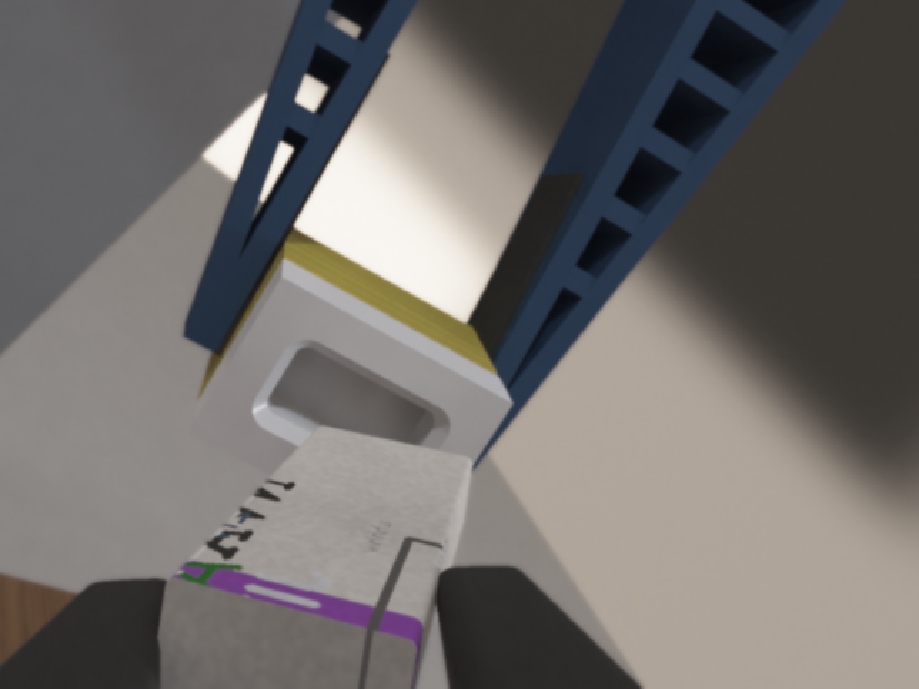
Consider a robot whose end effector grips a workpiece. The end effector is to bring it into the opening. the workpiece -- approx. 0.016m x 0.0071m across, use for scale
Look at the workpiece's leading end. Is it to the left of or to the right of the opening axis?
right

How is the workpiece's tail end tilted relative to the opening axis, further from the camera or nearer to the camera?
nearer

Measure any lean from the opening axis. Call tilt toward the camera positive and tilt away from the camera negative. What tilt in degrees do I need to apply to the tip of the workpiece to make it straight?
+13°

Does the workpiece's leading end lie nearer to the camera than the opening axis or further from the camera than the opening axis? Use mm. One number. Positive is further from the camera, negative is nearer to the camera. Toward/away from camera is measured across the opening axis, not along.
4

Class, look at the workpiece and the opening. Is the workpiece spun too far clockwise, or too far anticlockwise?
anticlockwise

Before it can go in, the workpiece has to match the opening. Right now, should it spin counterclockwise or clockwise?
clockwise

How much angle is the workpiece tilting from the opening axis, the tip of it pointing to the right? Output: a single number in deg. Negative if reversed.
15

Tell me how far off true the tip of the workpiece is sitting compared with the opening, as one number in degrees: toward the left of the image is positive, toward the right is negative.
-15°
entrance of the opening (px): (352, 418)
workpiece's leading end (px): (388, 475)
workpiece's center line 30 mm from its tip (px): (299, 631)
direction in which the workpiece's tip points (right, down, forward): [0.20, 0.01, 0.98]
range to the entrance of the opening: 9.3 cm
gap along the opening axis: 6 mm
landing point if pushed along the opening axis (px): (383, 447)
